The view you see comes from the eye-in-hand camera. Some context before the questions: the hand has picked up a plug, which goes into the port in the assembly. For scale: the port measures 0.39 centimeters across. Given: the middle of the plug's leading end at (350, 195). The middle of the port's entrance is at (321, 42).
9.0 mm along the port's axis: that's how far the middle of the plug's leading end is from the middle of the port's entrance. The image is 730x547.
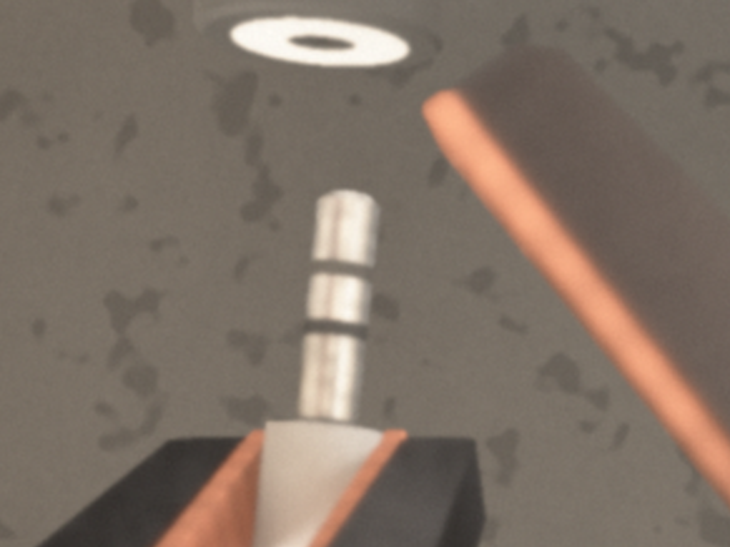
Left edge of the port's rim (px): (286, 39)
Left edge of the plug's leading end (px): (328, 192)
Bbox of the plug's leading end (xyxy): [328, 190, 371, 201]
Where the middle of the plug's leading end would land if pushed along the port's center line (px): (352, 46)
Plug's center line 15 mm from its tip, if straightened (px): (346, 447)

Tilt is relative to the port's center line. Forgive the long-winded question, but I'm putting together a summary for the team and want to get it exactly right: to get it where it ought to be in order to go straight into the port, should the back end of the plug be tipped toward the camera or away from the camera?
Away

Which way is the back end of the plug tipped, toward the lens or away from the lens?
Toward the lens

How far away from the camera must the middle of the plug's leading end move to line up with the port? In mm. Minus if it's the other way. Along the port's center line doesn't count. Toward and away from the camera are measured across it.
-0.2

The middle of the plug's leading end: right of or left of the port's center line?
Right

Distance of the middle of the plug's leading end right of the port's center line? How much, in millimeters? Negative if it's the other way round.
+1.7

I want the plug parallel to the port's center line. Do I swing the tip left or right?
Left

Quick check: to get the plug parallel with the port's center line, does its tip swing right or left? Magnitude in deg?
Left, 5 degrees
